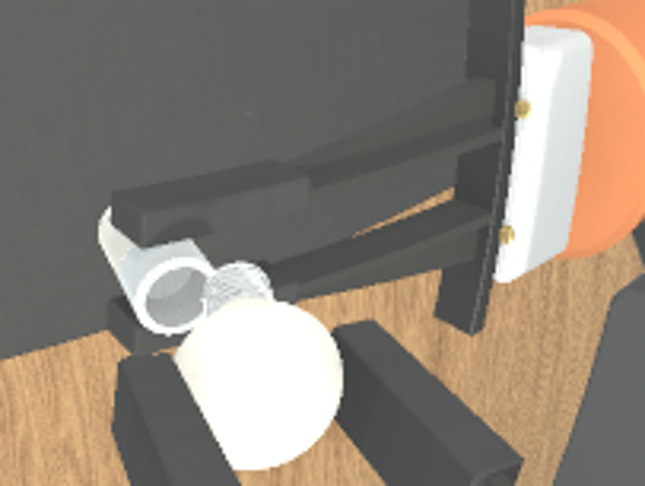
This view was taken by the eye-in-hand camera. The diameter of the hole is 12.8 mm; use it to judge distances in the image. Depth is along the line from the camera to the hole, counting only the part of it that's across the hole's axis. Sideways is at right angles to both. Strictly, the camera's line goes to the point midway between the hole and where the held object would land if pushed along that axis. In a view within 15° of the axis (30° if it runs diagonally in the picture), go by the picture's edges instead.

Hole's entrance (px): x=178, y=297
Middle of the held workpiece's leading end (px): x=235, y=289
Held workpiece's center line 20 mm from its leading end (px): x=249, y=357
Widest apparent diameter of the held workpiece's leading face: 67 px
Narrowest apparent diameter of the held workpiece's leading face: 54 px
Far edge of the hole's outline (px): x=194, y=319
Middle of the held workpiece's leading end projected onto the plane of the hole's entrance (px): x=217, y=266
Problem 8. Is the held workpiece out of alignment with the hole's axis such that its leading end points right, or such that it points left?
Right
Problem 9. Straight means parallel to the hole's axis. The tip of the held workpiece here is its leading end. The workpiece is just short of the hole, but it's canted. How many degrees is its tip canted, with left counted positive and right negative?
-14°
